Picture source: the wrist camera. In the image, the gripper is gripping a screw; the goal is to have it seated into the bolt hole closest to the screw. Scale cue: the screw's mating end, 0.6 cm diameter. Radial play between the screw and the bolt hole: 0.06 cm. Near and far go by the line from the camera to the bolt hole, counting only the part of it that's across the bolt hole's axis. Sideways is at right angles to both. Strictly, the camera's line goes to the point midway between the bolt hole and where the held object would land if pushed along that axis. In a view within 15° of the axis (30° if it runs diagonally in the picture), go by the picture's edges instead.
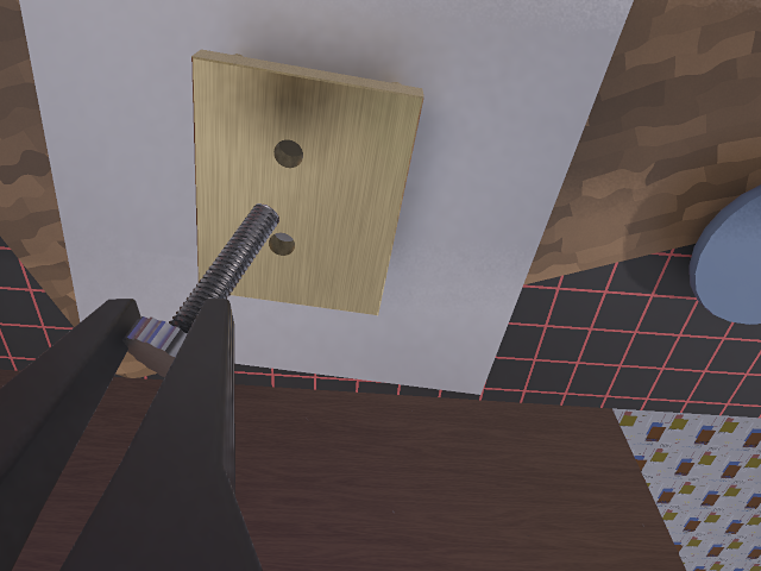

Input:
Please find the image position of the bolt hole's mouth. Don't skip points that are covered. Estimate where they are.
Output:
x=288, y=154

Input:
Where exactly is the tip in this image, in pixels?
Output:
x=267, y=213

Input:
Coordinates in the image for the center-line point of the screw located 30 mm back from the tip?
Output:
x=181, y=335

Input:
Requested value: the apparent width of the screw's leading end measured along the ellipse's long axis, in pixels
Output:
30 px

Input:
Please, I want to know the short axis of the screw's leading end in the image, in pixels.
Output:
16 px

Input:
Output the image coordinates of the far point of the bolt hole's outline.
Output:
x=283, y=166

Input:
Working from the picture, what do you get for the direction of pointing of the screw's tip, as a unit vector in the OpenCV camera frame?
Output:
[0.37, -0.76, 0.53]

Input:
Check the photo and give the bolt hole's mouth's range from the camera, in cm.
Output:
13.7 cm

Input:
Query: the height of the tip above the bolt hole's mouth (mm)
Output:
29.9 mm

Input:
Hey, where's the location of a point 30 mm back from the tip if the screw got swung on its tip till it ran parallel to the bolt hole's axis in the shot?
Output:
x=231, y=303

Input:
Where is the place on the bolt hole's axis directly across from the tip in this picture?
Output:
x=266, y=209

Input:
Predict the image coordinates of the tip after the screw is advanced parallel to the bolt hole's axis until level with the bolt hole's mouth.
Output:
x=289, y=157

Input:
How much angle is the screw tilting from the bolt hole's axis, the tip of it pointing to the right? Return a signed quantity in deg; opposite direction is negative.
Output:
11.0

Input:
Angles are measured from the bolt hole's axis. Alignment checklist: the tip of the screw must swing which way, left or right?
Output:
left

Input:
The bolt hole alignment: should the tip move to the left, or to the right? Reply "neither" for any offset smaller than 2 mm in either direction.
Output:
neither

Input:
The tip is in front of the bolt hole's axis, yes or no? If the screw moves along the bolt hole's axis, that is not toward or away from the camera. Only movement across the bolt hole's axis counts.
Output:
no

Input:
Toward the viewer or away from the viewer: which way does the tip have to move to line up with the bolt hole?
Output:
toward

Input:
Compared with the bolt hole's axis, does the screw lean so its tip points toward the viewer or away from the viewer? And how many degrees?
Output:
toward, 27.1°

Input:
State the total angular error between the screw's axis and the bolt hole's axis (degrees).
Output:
29.1°
